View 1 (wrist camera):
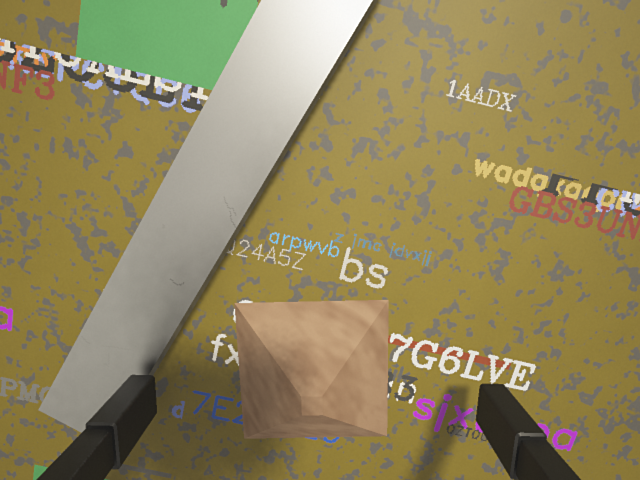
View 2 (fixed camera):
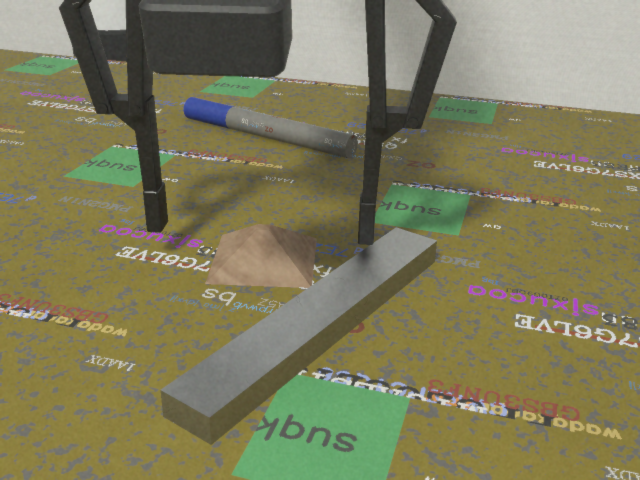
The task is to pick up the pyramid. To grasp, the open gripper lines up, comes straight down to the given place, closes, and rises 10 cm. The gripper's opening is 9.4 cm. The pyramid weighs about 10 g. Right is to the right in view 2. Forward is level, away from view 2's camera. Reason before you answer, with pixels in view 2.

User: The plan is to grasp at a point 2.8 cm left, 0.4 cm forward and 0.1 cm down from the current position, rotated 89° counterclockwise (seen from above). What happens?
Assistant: Open fingertips: [178, 277] and [226, 189]
Their height above the table: 1.5 cm
Way in: clear.
Between the pads: nothing. They close 1.3 cm short of it.
Answer: The fingers miss it, and close on air.
